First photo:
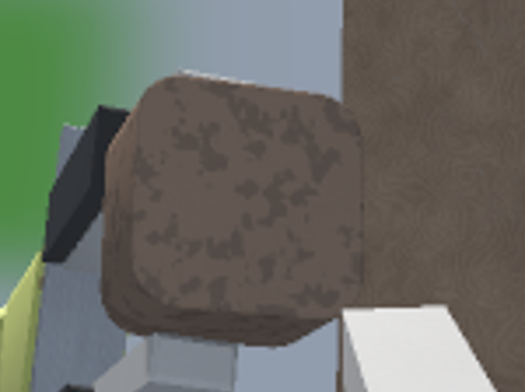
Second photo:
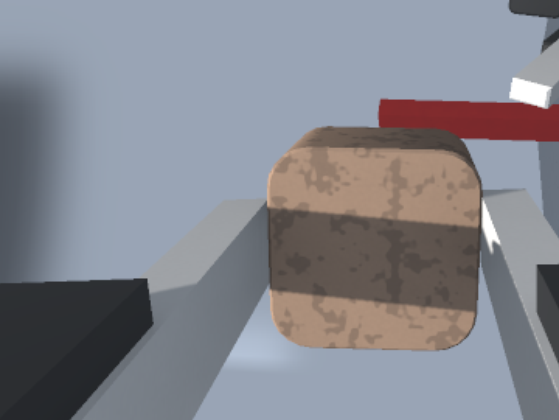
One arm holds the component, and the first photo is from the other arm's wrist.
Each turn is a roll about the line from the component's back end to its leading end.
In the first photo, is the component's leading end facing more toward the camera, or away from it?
toward

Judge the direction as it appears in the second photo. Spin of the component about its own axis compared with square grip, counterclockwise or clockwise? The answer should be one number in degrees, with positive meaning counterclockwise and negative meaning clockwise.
-4

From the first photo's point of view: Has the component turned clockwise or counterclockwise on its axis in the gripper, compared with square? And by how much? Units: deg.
counterclockwise, 4 degrees
